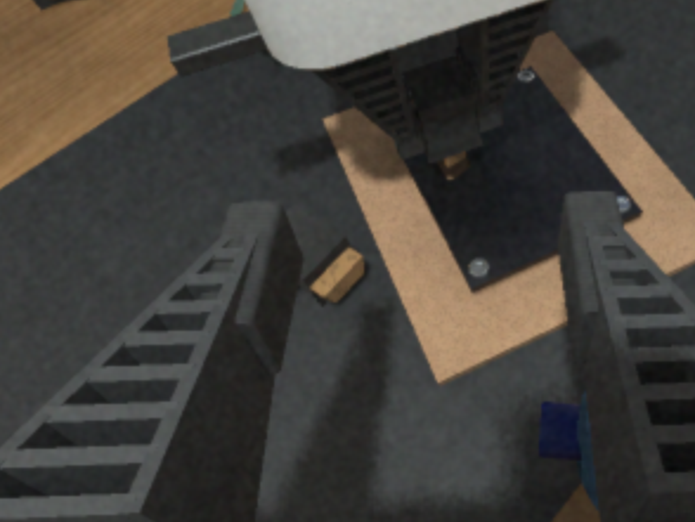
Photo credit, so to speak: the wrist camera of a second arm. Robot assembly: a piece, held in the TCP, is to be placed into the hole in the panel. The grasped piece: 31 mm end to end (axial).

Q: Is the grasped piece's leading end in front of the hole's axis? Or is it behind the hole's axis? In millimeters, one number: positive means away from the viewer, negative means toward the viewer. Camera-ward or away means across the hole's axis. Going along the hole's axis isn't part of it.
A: -1.7
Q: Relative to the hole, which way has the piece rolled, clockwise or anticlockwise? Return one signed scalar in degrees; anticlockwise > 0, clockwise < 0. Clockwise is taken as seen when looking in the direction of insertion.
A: -3
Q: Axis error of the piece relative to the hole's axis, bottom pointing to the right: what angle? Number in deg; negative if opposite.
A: -1
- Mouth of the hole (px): x=450, y=156
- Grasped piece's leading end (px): x=449, y=147
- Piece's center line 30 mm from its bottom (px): x=437, y=85
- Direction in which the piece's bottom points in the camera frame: [0.07, 0.56, 0.83]
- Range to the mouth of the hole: 23.5 cm
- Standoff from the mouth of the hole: 6.9 mm
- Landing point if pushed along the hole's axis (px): x=452, y=159
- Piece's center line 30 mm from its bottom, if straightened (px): x=436, y=87
